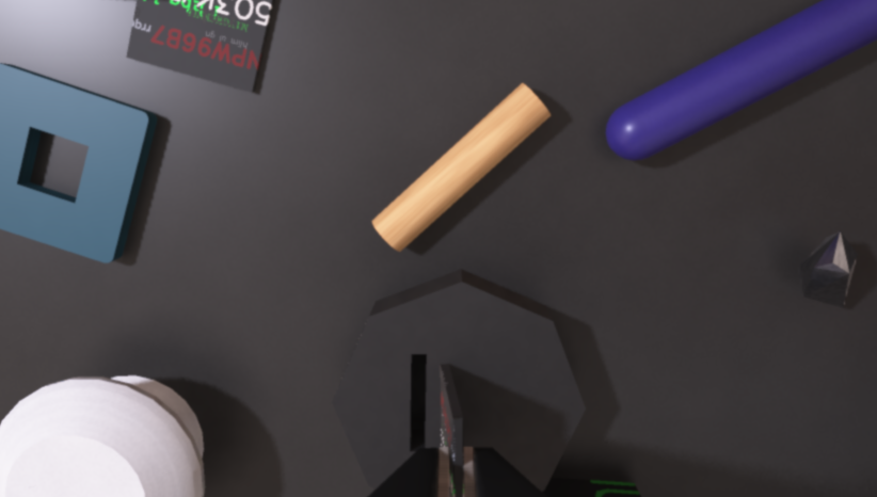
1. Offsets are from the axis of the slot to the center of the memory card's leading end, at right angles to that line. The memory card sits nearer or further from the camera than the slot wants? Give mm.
Further, 1.0 mm.

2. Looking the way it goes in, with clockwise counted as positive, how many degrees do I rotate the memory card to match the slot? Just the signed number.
+2

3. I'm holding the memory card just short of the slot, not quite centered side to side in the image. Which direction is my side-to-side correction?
Leftward.

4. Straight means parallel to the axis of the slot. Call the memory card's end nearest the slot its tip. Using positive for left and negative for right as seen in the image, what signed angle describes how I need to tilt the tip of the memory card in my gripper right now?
-6°

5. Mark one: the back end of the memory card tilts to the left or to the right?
right

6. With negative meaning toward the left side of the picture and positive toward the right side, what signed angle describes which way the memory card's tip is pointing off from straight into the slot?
-6°
